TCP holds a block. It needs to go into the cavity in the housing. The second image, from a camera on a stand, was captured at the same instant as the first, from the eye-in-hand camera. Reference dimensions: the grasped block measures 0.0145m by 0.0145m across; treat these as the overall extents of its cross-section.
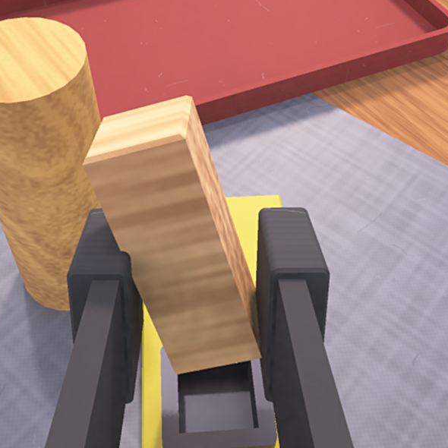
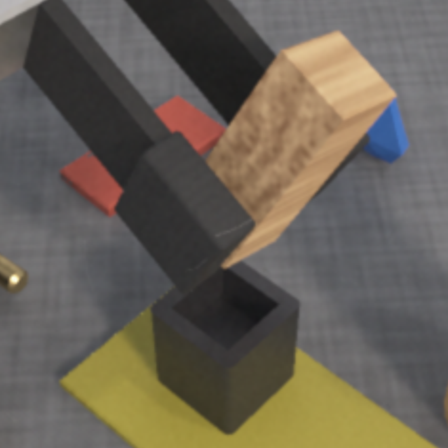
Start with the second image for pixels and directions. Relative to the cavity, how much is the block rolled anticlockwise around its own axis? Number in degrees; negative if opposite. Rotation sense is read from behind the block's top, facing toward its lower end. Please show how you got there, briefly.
Across its lower end, its midline runs from (201, 199) to (246, 253)
Matched to the cavity, that would run from (199, 200) to (247, 253)
So it's rolled about 3° clockwise
Answer: -3
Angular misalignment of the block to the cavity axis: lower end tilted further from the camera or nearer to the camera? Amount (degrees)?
further, 2 deg
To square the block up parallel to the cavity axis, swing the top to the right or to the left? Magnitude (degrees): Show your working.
Lower end at (223, 226)
30 mm back along its center line: (305, 119)
If it were straight, that would be at (222, 100)
The difference has a component of 82.8 px to the right
At about 6.23 px/mm, that's 82.8 / 6.23 = 13.3 mm
Its top leans asin(13.3 / 30) = 26° that way, so its lower end points to the left
Answer: left, 26 deg
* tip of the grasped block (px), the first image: (220, 337)
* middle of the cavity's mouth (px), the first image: (216, 391)
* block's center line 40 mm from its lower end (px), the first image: (142, 134)
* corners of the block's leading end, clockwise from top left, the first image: (186, 318), (256, 303), (258, 358), (180, 373)
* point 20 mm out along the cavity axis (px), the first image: (218, 345)
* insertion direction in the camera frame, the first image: [-0.01, 0.66, 0.75]
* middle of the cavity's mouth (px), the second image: (225, 306)
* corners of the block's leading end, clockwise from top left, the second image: (176, 210), (224, 188), (268, 241), (222, 266)
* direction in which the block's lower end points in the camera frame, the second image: [-0.43, 0.55, 0.71]
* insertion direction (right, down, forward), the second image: [0.01, 0.65, 0.76]
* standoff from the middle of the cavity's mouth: 23.7 mm
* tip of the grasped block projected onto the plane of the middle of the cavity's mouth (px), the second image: (224, 306)
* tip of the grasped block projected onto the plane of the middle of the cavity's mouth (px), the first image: (217, 392)
